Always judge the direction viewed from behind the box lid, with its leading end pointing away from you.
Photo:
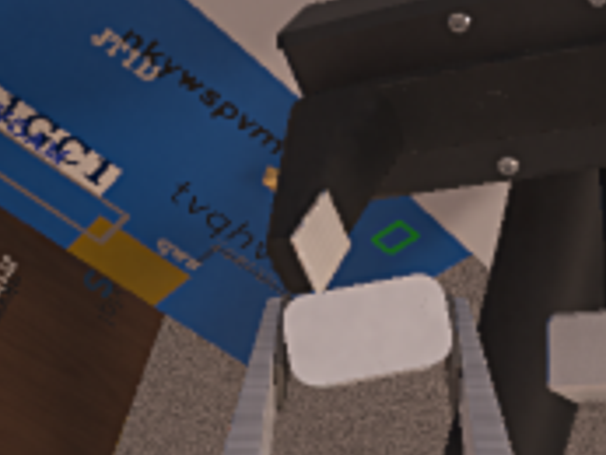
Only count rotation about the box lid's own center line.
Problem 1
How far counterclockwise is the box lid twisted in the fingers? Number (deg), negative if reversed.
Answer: +10
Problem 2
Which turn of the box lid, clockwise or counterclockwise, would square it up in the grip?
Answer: Clockwise
